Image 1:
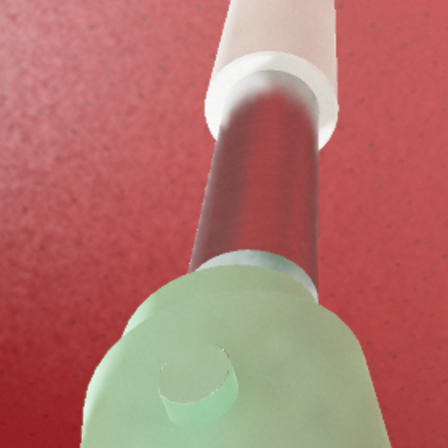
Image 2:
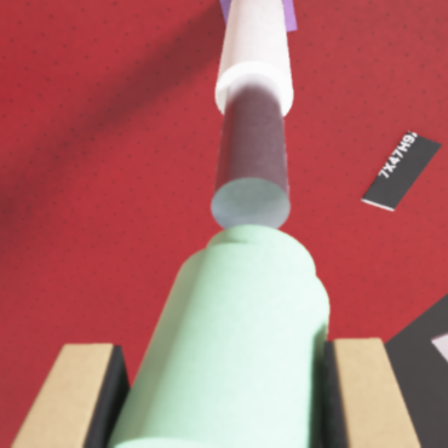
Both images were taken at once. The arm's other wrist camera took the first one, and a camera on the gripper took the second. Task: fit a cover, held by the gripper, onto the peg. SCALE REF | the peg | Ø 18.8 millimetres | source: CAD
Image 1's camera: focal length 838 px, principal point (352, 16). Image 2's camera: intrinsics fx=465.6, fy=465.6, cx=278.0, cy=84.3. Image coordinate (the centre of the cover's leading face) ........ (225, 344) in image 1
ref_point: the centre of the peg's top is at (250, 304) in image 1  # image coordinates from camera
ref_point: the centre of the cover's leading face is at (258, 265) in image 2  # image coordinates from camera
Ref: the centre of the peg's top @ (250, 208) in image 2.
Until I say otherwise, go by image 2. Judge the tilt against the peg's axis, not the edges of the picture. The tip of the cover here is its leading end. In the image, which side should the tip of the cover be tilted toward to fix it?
Left
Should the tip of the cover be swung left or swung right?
It should be swung left.
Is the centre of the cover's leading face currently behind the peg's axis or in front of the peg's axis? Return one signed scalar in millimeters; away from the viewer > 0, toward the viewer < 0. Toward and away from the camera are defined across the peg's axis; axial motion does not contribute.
5.2
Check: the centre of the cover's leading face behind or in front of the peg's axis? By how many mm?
behind, 5.2 mm
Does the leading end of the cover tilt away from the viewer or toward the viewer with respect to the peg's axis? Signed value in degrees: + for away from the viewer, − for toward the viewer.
0.0
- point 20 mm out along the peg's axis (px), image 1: (237, 427)
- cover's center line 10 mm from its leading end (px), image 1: (231, 411)
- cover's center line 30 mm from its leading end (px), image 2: (224, 413)
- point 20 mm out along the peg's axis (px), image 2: (248, 279)
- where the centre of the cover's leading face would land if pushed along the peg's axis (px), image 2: (259, 224)
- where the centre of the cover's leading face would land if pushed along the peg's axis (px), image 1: (234, 274)
